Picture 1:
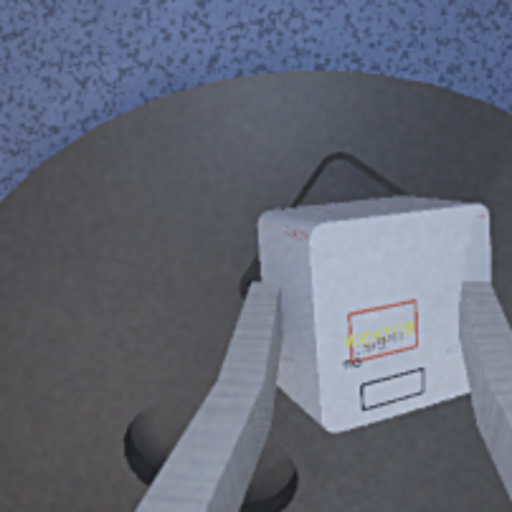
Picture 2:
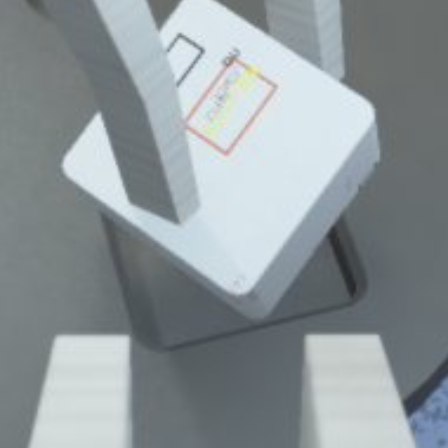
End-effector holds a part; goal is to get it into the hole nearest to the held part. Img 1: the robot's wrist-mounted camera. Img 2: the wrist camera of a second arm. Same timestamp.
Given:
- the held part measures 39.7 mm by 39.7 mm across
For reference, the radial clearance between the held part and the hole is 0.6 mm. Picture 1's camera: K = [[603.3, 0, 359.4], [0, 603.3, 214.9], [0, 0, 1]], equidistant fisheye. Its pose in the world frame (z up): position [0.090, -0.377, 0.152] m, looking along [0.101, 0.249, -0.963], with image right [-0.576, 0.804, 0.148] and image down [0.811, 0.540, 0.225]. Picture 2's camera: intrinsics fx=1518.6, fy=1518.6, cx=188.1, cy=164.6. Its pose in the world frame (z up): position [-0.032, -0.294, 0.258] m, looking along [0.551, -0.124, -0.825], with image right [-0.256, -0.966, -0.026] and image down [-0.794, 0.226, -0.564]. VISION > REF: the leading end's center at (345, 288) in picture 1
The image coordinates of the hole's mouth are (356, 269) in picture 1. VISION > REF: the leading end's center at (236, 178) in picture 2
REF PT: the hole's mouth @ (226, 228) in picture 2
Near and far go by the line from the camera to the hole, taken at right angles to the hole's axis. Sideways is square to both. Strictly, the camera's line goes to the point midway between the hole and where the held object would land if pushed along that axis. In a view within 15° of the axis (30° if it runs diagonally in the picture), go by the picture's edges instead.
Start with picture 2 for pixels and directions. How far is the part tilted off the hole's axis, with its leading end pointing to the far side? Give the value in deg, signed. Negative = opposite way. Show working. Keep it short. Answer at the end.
Leading end at (236, 178)
20 mm back along its center line: (222, 151)
If it were straight, that would be at (236, 114)
The difference has a component of 31.7 px to the near side
At about 4.67 px/mm, that's 31.7 / 4.67 = 6.8 mm
Its rear end leans asin(6.8 / 20) = 20° that way, so its leading end points to the far side
Answer: +20
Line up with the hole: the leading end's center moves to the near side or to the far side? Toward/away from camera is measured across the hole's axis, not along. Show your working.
Picture 2: leading end at (236, 178), hole at (226, 228)
Picture 1: leading end at (345, 288), hole at (356, 269)
Let g be the gap along the axis, d the offset away from picture 2's camera, and s the offset to the right in picture 2
s ≈ 2.1 mm
In picture 2 it looks 9.3 mm out along the axis: 0.53 g + 0.85 d - 0.01 s = 9.3
In picture 1 it looks -4.2 mm across the axis (right is positive): -0.96 d - 0.27 s = -4.2
Solving: g = 11.5 mm, d = 3.8 mm
Answer: near side
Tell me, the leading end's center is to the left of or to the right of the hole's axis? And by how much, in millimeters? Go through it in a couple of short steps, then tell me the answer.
Leading end at (236, 178), hole at (226, 228)
Gap along the axis ≈ 11.5 mm
Pushed straight in, it lands at (236, 211)
Its miss has a component of 10.7 px right
Scale that way ≈ 5.22 px/mm
Offset = 10.7 / 5.22 = 2.0 mm
Answer: right, 2.0 mm
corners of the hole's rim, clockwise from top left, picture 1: (336, 154), (467, 245), (374, 370), (241, 291)
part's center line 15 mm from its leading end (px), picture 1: (378, 302)
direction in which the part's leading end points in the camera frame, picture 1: [-0.48, -0.09, 0.87]
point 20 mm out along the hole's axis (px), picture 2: (225, 169)
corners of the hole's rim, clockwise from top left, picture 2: (97, 167), (297, 121), (362, 293), (148, 346)
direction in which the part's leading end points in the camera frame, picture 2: [0.16, 0.24, 0.96]
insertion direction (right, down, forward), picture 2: [0.03, 0.56, 0.83]
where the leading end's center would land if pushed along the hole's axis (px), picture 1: (339, 272)
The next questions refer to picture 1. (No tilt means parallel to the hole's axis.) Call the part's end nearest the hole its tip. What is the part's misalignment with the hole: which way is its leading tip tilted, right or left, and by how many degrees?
Left, 21 degrees
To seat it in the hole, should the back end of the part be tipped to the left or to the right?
left
